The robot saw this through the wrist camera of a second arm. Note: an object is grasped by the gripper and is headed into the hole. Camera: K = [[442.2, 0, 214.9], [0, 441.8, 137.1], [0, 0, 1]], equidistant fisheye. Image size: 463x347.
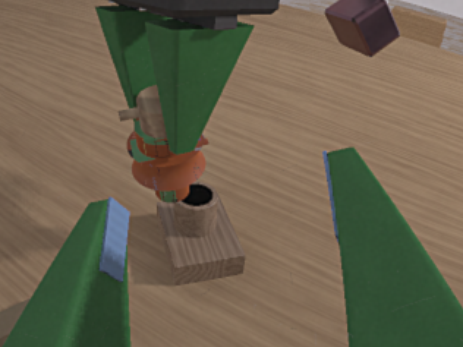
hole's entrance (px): (195, 194)
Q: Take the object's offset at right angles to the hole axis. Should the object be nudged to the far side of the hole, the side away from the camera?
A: Yes
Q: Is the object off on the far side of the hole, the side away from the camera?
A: No
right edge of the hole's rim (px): (213, 194)
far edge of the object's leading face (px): (172, 179)
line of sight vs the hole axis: 50 degrees
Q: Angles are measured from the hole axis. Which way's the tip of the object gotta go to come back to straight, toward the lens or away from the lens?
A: Toward
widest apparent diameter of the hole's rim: 35 px
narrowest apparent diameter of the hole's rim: 22 px
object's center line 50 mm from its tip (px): (162, 121)
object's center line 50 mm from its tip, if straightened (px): (172, 116)
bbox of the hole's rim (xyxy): [178, 183, 213, 206]
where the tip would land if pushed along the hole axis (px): (172, 201)
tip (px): (172, 191)
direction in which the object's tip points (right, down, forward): [0.04, 0.79, 0.62]
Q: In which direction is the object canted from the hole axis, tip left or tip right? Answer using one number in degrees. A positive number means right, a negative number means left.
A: +5
